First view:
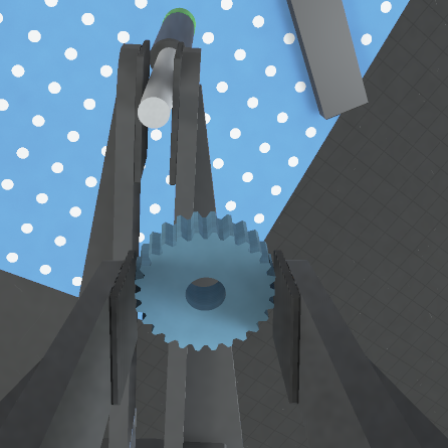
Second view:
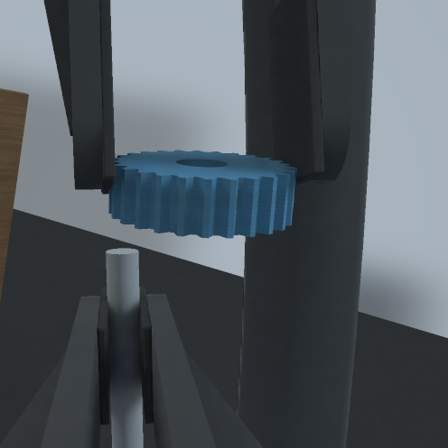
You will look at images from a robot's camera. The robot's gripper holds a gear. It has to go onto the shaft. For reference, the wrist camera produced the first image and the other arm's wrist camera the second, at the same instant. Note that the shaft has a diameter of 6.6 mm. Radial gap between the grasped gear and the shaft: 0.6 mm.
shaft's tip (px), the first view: (153, 112)
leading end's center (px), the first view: (204, 270)
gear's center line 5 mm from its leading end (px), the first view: (205, 285)
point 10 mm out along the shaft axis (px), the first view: (149, 127)
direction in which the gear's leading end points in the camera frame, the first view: [-0.05, -0.45, 0.89]
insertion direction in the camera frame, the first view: [-0.01, -0.35, 0.94]
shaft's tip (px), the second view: (122, 251)
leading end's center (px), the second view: (199, 214)
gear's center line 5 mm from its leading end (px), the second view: (200, 182)
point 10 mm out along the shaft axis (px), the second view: (120, 201)
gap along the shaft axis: 11.0 mm
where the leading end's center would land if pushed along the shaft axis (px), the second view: (199, 284)
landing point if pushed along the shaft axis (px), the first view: (204, 246)
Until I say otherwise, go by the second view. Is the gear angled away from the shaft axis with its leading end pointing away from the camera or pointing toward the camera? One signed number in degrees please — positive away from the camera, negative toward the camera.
6
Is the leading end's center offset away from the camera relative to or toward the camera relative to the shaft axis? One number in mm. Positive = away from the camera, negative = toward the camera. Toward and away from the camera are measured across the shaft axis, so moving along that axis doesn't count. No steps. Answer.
-28.7
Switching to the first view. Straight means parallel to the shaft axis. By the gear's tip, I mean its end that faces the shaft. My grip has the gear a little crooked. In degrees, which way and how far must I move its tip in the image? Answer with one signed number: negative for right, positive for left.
-3°
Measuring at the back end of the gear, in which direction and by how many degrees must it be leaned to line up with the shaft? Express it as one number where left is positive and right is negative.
+3°
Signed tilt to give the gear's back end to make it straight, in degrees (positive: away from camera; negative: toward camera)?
-6°
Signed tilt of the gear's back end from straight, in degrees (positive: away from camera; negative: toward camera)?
+6°
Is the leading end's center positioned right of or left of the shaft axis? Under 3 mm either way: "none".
right
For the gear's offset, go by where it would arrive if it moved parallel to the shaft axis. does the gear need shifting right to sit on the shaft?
no
